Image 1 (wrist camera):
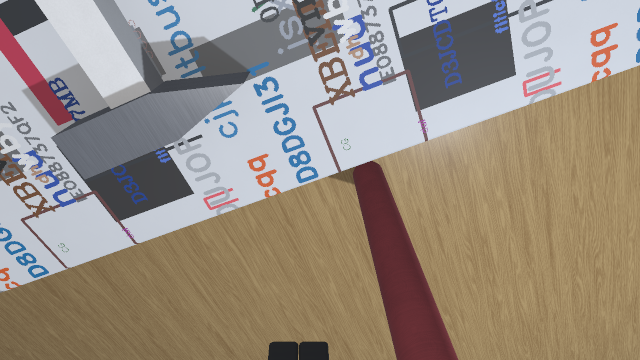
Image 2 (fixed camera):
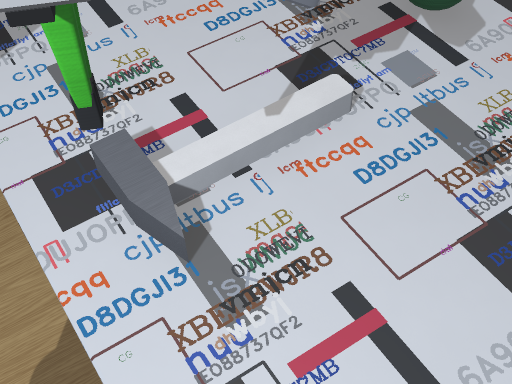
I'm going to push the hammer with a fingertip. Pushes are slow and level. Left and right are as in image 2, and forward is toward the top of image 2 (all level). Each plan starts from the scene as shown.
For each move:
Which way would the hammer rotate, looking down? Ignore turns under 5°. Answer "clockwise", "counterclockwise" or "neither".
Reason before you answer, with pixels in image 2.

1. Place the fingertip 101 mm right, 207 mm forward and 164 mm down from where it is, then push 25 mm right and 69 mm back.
Center of mass: [150, 182]
Path: [296, 82] to [333, 143]
Looking along the push, its line passes 140 mm left of the center of mass.
Pushing on the left turns it clockwise.
Answer: clockwise

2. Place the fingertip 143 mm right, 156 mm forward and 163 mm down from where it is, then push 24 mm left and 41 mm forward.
Center of mass: [150, 182]
Path: [353, 125] to [319, 90]
Looking along the push, its line passes 161 mm right of the center of mass.
Pushing on the right turns it counterclockwise.
Answer: counterclockwise

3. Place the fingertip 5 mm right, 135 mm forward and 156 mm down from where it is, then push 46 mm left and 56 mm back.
Center of mass: [150, 182]
Path: [172, 142] to [101, 201]
Looking along the push, its line passes 16 mm right of the center of mass.
Pushing on the right turns it counterclockwise.
Answer: counterclockwise

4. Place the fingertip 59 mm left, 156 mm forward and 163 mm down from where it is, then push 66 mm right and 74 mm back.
Center of mass: [150, 182]
Path: [93, 130] to [169, 203]
Looking along the push, its line passes 1 mm left of the center of mass.
That leaves almost no lever to turn it.
Answer: neither

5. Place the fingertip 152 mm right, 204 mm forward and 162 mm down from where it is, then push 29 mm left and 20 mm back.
Center of mass: [150, 182]
Path: [359, 82] to [325, 100]
The line of the push goes through the center of mass.
That leaves almost no lever to turn it.
Answer: neither

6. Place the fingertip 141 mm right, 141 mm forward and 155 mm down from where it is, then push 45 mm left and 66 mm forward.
Center of mass: [150, 182]
Path: [353, 131] to [291, 75]
Looking along the push, its line passes 148 mm right of the center of mass.
Pushing on the right turns it counterclockwise.
Answer: counterclockwise
